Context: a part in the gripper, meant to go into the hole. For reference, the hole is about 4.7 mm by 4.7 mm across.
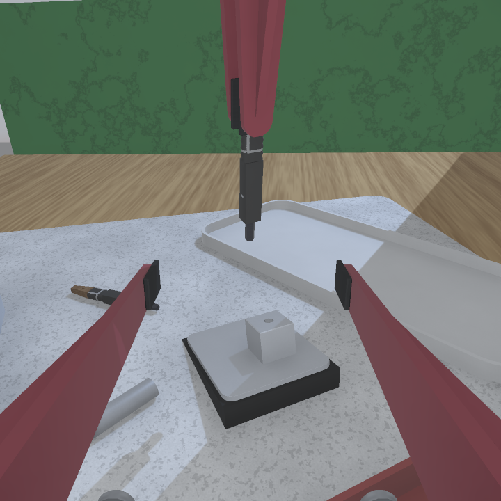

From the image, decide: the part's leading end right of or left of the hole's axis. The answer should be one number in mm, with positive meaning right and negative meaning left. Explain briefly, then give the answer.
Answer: Leading end at (249, 239), hole at (268, 320)
Gap along the axis ≈ 44.1 mm
Pushed straight in, it lands at (257, 323)
Its miss has a component of 11.2 px left
Scale that way ≈ 1.99 px/mm
Offset = 11.2 / 1.99 = 5.6 mm
So: -5.6

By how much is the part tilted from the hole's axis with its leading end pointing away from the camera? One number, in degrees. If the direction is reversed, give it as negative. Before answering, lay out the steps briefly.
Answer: If it were straight, the part would be seen about 74° from end-on
It's seen about 56° from end-on
Its tail end leans 74 - 56 = 18° closer to the camera, so its leading end points farther from the camera
So: 18

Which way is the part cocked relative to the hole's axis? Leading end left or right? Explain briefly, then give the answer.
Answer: Leading end at (249, 239)
30 mm back along its center line: (251, 181)
If it were straight, that would be at (243, 175)
The difference has a component of 7.3 px right
At about 2.27 px/mm, that's 7.3 / 2.27 = 3.2 mm
Its tail end leans asin(3.2 / 30) = 6° that way, so its leading end points left
So: left
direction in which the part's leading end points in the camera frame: [-0.02, 0.81, 0.58]
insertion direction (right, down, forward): [0.10, 0.95, 0.30]
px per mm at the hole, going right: 2.0
